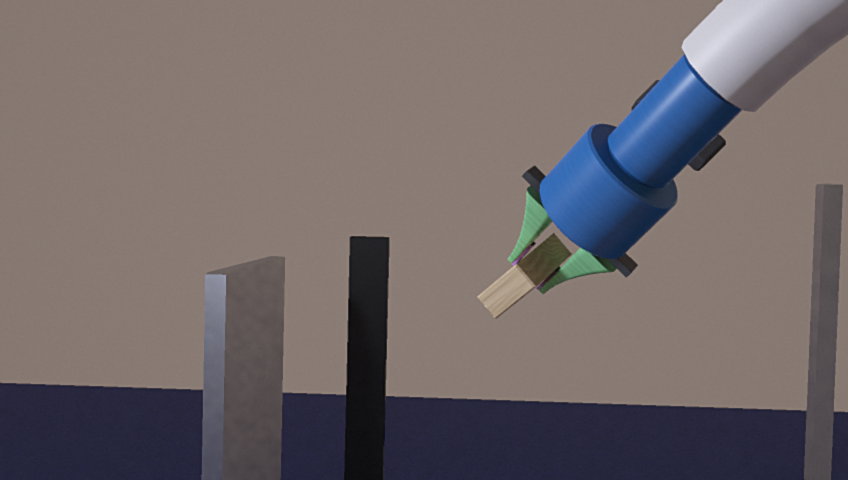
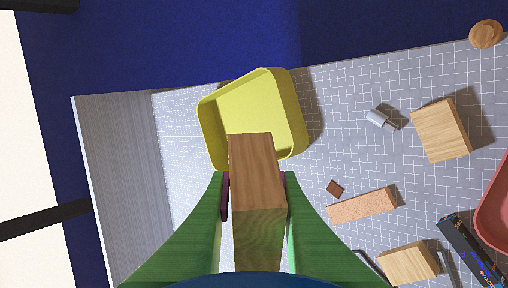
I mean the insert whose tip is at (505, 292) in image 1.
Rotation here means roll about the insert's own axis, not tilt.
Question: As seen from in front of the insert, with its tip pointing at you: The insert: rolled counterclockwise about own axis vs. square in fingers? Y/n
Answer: No

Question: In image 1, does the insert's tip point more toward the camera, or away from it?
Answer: Toward

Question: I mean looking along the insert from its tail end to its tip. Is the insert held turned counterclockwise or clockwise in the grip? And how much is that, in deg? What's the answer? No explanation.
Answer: Counterclockwise, 6°

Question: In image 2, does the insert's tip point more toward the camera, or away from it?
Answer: Away

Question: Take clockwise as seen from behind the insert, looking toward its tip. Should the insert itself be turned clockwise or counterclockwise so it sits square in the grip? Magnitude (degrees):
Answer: Clockwise, 6°
